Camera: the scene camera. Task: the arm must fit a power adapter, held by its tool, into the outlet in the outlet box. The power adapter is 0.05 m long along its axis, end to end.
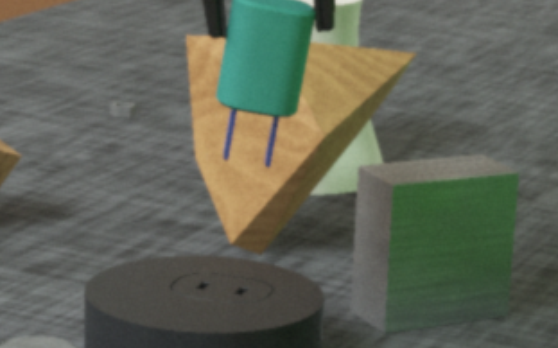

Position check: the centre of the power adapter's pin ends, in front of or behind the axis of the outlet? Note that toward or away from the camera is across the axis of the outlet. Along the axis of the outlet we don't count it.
in front

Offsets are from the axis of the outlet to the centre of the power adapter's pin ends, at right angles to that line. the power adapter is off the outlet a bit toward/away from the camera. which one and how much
toward, 14 mm

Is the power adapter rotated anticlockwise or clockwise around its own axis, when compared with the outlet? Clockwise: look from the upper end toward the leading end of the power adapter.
anticlockwise

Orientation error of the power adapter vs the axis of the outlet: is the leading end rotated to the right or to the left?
left

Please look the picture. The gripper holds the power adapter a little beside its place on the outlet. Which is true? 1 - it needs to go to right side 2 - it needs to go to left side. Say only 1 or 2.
2
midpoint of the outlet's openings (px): (222, 287)
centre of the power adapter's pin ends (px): (246, 160)
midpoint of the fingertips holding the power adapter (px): (271, 32)
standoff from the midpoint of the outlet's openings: 46 mm
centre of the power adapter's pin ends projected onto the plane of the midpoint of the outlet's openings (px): (241, 303)
